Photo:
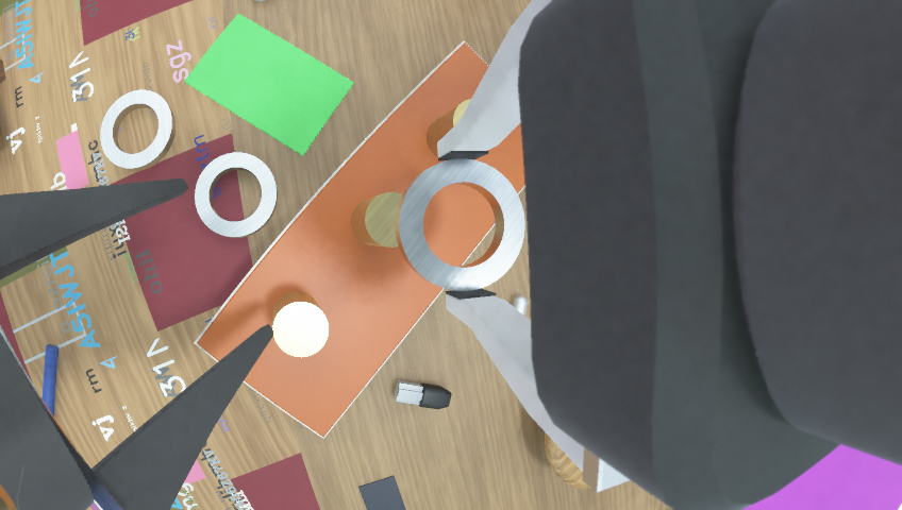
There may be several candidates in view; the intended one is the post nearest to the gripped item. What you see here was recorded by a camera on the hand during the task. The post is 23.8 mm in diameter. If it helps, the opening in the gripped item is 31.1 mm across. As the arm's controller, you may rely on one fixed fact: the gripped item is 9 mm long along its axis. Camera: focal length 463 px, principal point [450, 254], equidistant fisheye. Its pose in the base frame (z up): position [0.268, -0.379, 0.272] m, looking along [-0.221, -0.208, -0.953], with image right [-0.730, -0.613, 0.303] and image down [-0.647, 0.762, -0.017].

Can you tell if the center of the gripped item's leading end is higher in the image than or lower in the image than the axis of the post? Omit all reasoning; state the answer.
Lower
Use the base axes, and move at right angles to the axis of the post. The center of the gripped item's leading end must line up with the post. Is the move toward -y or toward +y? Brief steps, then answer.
Move toward the bottom of the picture ≈ -4.5 mm, along [-0.72, 0.69, -0.06]
Move further from the camera ≈ -17.2 mm, along [-0.69, -0.72, -0.06]
y: -4.5 × 0.69 + -17.2 × -0.72 = 9.3 mm
Answer: +y
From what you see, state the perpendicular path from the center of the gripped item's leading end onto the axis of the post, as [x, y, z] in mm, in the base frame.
[15.1, 9.3, 1.3]
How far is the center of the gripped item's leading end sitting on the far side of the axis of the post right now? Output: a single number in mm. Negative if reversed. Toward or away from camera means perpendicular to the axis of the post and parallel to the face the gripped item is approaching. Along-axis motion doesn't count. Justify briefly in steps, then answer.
Leading end at [457, 225], post at [392, 219]
Gap along the axis ≈ 31.1 mm
Pushed straight on, it lands at [430, 226]
Its miss has a component of 37.9 px further from the camera
Scale that way ≈ 2.2 px/mm
Offset = 37.9 / 2.2 = 17.2 mm
Answer: 17.2
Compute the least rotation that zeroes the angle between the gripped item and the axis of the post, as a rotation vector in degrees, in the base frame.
[3, -3, 0]
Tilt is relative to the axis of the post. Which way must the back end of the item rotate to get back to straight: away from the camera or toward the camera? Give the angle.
Away from the camera, 4°
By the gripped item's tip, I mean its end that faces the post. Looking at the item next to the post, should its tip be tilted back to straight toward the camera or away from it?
Its tip should be tilted back toward the camera.
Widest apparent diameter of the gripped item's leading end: 126 px
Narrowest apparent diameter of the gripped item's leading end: 120 px
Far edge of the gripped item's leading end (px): [514, 220]
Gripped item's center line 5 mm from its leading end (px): [461, 224]
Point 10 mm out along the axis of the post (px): [398, 218]
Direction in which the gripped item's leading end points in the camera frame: [-0.30, -0.05, 0.95]
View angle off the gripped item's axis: 18°
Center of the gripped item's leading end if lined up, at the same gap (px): [413, 216]
